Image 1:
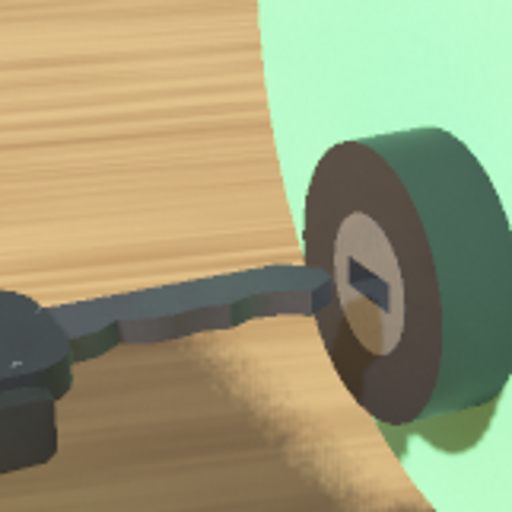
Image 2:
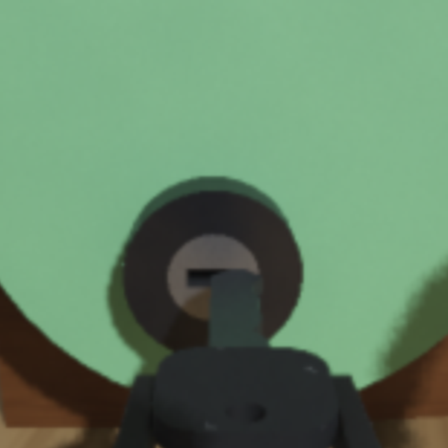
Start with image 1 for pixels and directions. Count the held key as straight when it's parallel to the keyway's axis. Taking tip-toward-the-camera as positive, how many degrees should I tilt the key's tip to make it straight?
-3 degrees

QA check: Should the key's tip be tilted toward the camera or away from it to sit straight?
The tip should be tilted 3° away from the camera.

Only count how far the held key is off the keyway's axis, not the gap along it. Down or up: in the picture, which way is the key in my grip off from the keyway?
up

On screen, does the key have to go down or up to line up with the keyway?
Down

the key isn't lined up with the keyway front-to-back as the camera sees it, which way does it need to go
back, away from the camera
